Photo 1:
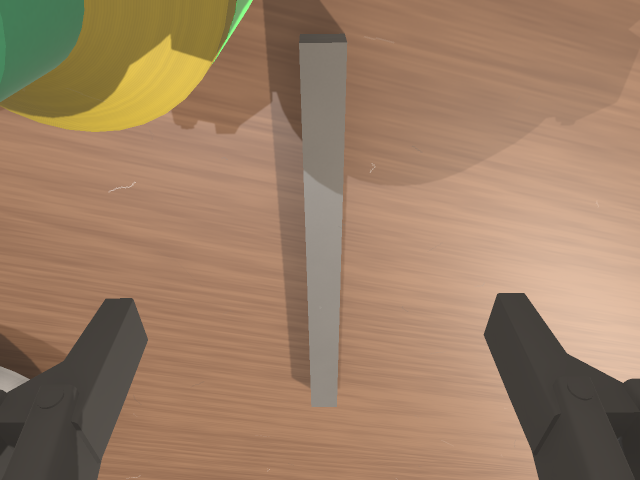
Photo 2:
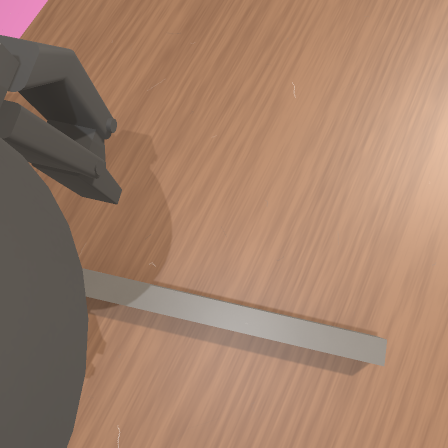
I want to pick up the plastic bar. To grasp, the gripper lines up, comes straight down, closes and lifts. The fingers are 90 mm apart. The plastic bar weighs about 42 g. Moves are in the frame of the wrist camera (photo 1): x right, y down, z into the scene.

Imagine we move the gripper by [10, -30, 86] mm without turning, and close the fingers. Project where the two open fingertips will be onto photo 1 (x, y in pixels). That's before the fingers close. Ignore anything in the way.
[241, 220] and [438, 217]

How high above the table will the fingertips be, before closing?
6 mm

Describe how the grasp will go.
It's held firmly, and lifts cleanly.

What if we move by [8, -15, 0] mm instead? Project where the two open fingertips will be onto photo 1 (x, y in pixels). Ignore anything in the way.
[170, 262] and [519, 257]

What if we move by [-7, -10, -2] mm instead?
[111, 280] and [467, 276]
